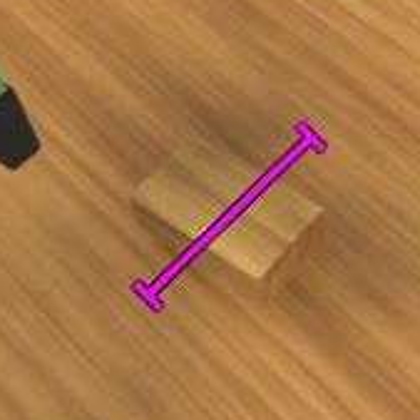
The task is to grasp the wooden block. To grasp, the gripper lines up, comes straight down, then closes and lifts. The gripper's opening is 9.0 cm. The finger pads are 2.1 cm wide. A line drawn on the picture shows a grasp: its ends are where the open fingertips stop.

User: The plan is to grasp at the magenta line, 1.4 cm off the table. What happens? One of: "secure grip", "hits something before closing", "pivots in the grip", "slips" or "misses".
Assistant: secure grip
